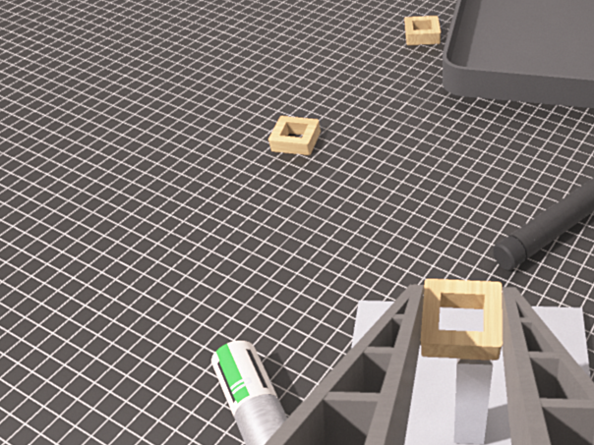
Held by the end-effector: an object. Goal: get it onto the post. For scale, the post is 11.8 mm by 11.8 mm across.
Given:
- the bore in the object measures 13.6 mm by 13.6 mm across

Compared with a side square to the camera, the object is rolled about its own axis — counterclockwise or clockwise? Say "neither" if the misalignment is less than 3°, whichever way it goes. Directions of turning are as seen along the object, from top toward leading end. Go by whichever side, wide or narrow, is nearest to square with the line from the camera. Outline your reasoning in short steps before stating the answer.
Across its leading end, its midline runs from [422, 324] to [499, 328]
Square to the camera, that would run from [423, 323] to [499, 329]
So it's rolled about 2° counterclockwise
Answer: neither
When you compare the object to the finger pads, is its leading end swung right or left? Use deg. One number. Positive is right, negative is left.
-2
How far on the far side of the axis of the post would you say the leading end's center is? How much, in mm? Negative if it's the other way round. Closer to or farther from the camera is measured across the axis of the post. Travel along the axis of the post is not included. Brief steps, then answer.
Leading end at [461, 326], post at [475, 346]
Gap along the axis ≈ 12.5 mm
Pushed straight on, it lands at [460, 349]
Its miss has a component of 3.3 px towards the camera
Scale that way ≈ 2.52 px/mm
Offset = 3.3 / 2.52 = 1.3 mm
Answer: -1.3
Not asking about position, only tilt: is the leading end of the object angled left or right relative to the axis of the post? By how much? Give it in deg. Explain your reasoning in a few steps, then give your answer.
Leading end at [461, 326]
10 mm back along its center line: [462, 307]
If it were straight, that would be at [461, 306]
The difference has a component of 0.8 px right
At about 3.38 px/mm, that's 0.8 / 3.38 = 0.2 mm
Its top leans asin(0.2 / 10) = 1° that way, so its leading end points left
Answer: 1° left
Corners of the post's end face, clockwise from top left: [461, 335], [489, 336], [489, 359], [461, 358]
